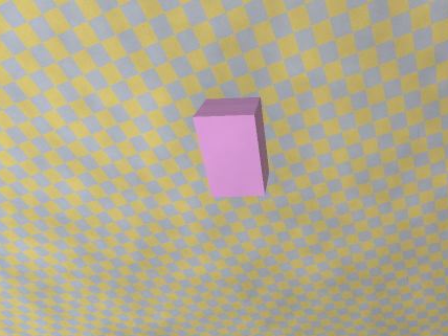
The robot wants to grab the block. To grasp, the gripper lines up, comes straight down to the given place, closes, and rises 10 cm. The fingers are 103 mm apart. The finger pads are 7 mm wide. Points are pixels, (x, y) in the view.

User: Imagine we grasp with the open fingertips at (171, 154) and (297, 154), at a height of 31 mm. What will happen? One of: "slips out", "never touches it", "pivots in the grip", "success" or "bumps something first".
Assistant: success
